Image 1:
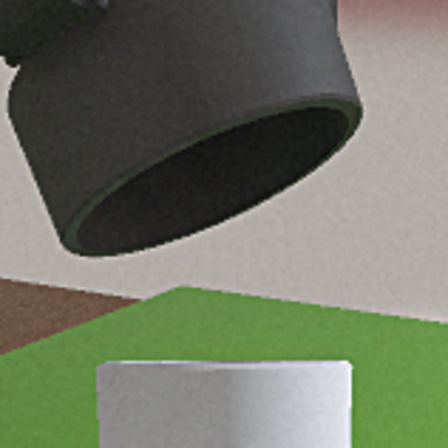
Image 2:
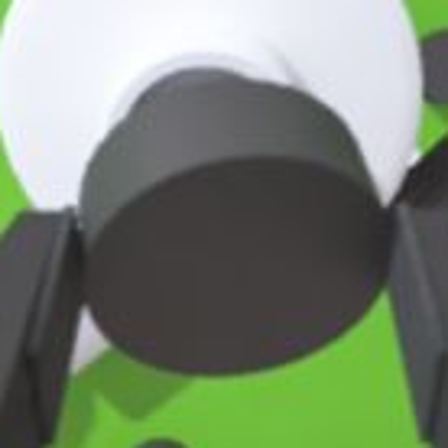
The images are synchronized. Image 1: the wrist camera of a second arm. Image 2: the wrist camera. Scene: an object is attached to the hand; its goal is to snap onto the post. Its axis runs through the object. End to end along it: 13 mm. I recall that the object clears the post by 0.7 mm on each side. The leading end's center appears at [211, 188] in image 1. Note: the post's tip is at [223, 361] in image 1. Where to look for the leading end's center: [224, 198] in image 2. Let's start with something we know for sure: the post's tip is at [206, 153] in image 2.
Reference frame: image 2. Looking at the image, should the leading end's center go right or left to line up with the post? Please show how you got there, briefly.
Leading end at [224, 198], post at [206, 153]
Gap along the axis ≈ 16.9 mm
Pushed straight on, it lands at [226, 150]
Its miss has a component of 19.2 px right
Scale that way ≈ 7.78 px/mm
Offset = 19.2 / 7.78 = 2.5 mm
Final answer: Left
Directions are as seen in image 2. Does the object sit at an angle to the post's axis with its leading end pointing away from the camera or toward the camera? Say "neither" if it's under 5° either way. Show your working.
Leading end at [224, 198]
10 mm back along its center line: [238, 261]
If it were straight, that would be at [223, 234]
The difference has a component of 28.8 px away from the camera
At about 8.85 px/mm, that's 28.8 / 8.85 = 3.3 mm
Its rear end leans asin(3.3 / 10) = 19° that way, so its leading end points toward the camera
Final answer: Toward
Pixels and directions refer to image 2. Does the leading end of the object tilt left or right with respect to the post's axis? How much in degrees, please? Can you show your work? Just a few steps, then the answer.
Leading end at [224, 198]
10 mm back along its center line: [238, 261]
If it were straight, that would be at [223, 234]
The difference has a component of 16.9 px right
At about 9.73 px/mm, that's 16.9 / 9.73 = 1.7 mm
Its rear end leans asin(1.7 / 10) = 10° that way, so its leading end points left
Final answer: Left, 10°
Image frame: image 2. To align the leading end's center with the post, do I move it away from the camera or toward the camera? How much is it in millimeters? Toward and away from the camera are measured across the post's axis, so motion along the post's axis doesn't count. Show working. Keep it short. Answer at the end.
Image 2: leading end at [224, 198], post at [206, 153]
Image 1: leading end at [211, 188], post at [223, 361]
Let g be the gap along the axis, d the offset away from image 2's camera, and s the offset to the right in image 2
s ≈ 2.5 mm
In image 2 it looks 4.8 mm out along the axis: 0.32 g + 0.95 d - 0.03 s = 4.8
In image 1 it looks 16.9 mm out along the axis: 1.0 g + 0.01 d - 0.01 s = 16.9
Solving: g = 16.9 mm, d = -0.6 mm
Final answer: Away, 0.6 mm
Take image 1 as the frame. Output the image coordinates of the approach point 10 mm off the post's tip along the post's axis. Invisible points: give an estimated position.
[223, 264]
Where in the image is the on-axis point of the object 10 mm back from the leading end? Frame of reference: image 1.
[173, 87]
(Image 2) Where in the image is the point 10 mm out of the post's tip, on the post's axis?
[204, 180]
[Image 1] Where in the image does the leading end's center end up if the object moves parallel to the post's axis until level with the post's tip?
[213, 362]
